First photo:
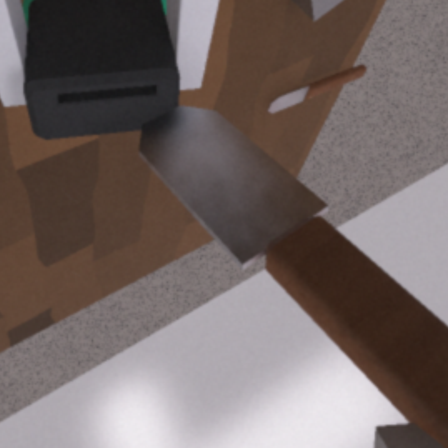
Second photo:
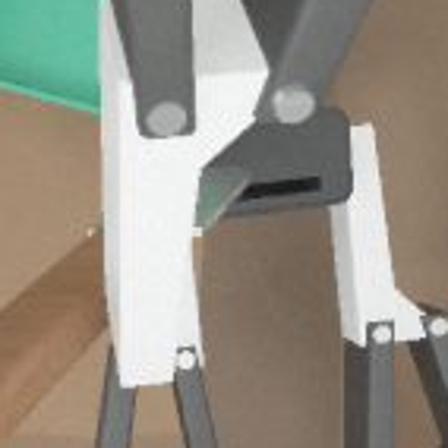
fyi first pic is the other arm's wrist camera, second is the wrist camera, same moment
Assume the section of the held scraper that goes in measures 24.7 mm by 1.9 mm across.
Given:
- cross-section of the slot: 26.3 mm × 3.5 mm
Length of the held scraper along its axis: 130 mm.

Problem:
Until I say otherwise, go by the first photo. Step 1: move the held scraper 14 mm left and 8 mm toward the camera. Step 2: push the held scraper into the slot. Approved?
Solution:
Not yet. Tilt the held scraper's back end 26° left and 7° away from the camera, pivoting on its tip. Then make that move, and push it straight in.

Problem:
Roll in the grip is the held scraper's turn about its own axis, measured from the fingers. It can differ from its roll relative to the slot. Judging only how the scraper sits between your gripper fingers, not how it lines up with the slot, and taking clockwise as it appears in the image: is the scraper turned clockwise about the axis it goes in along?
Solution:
No

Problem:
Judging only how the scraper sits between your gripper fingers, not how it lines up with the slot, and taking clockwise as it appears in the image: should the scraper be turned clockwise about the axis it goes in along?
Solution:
Yes

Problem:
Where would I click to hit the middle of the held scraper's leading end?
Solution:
(161, 116)

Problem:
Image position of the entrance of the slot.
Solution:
(107, 95)

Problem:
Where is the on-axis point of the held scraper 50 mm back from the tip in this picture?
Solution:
(296, 245)

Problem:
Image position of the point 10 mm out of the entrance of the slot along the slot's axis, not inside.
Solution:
(110, 124)

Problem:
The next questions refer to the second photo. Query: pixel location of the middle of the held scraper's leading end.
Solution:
(210, 169)

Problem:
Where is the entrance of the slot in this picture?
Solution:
(268, 190)

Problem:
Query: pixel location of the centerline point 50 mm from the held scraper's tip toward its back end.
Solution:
(139, 237)

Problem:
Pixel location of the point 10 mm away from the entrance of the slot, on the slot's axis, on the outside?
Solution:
(276, 194)

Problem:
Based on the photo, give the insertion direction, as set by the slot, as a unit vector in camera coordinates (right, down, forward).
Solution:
[-0.05, -0.24, 0.97]

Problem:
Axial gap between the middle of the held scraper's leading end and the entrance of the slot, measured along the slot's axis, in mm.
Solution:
3 mm

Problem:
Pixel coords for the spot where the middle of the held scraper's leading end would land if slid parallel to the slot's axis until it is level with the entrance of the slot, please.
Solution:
(209, 168)

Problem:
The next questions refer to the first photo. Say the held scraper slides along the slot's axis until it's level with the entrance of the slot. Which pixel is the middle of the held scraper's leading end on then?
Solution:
(160, 108)
